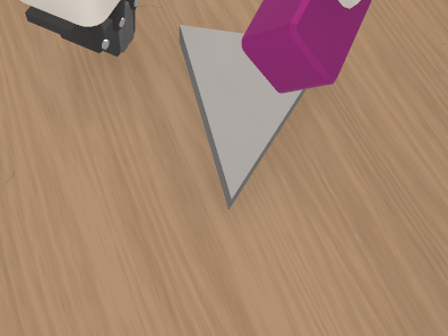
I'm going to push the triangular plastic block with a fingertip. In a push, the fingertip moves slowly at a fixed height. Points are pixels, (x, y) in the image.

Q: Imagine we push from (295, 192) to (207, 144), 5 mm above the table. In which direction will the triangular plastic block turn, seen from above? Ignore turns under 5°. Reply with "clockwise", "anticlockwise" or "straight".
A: clockwise
